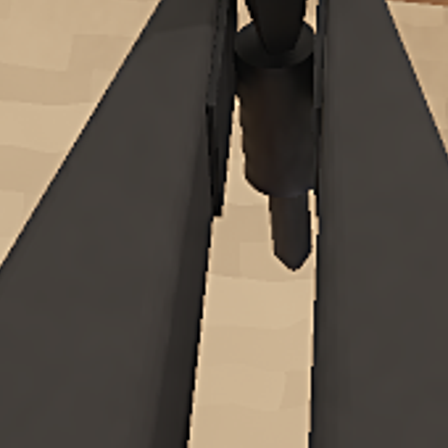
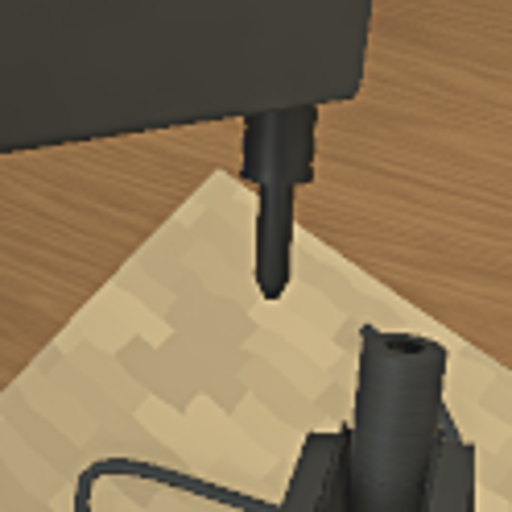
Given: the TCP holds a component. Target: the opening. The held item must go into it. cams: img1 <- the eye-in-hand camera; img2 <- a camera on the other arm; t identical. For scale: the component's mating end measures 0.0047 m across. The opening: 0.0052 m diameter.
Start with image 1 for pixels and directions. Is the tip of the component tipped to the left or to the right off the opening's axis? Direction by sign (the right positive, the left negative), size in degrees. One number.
2
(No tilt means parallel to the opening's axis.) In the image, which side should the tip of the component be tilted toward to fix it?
Left
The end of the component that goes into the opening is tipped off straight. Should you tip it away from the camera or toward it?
toward
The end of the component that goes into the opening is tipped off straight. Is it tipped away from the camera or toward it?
away
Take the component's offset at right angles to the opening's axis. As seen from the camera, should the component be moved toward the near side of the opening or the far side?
far
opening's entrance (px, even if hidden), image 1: (420, 220)
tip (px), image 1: (294, 264)
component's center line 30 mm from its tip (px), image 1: (277, 70)
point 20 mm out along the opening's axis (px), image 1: (423, 94)
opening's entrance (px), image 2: (404, 346)
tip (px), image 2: (271, 298)
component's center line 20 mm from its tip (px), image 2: (278, 145)
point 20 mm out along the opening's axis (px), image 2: (424, 192)
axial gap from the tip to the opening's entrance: 2.6 mm
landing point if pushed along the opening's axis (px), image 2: (270, 317)
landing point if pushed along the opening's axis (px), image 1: (294, 280)
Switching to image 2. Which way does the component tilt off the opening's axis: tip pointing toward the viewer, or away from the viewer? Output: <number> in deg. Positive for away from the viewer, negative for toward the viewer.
0
